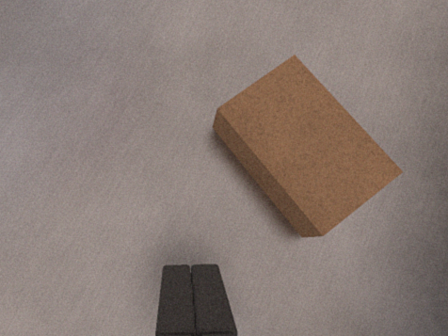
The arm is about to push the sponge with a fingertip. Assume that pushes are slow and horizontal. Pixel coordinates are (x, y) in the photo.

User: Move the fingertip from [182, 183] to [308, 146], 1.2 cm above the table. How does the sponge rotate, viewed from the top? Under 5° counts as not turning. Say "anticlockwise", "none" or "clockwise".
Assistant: none
